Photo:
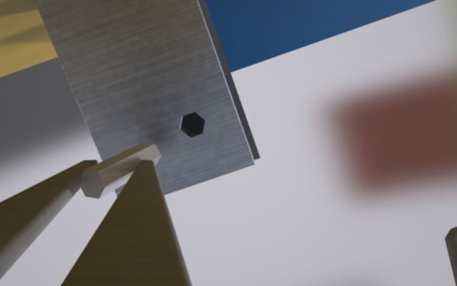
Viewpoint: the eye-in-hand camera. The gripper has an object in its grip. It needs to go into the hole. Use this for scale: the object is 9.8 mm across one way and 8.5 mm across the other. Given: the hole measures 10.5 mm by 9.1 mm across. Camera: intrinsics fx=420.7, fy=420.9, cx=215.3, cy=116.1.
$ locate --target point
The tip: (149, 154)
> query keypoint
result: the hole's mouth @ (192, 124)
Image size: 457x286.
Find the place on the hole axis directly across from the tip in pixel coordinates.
(190, 130)
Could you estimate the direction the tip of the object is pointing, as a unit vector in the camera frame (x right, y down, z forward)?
[0.35, -0.18, 0.92]
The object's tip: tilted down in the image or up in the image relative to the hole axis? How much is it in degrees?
0°
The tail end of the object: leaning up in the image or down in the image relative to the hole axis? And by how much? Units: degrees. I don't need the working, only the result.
0°
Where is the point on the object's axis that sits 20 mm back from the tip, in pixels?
(119, 169)
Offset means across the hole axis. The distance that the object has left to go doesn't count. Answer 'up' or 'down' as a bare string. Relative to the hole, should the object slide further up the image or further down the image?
up
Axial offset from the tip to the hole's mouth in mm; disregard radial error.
Hard to tell when looking along the axis: probably 7 to 25 mm. A side view would settle it.
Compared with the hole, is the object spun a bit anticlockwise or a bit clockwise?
clockwise
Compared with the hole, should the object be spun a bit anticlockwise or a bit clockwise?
anticlockwise
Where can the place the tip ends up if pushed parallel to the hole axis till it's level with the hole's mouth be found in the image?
(153, 146)
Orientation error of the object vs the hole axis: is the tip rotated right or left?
Right
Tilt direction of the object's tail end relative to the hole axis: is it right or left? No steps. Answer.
Left
